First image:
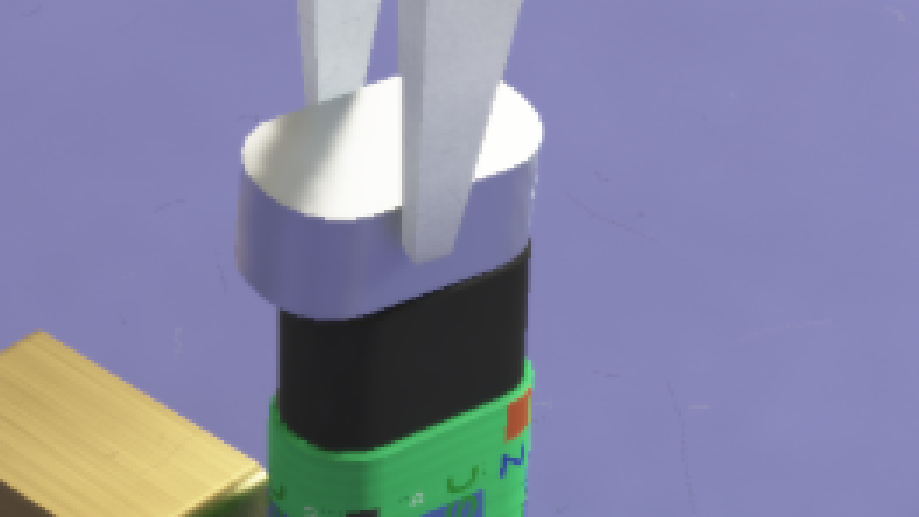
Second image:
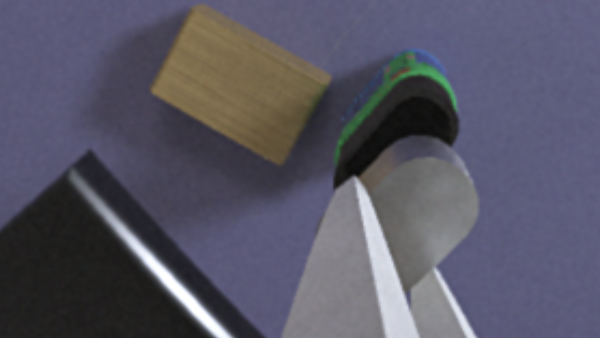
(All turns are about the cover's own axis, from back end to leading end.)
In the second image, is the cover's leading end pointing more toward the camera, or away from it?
Away
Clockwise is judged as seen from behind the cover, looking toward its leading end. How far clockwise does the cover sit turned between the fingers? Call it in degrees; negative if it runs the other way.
-8
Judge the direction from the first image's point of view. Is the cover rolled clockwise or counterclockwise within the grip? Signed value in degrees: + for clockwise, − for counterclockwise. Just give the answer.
-8
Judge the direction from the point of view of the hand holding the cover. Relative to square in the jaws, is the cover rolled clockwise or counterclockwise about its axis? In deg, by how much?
Counterclockwise, 8°
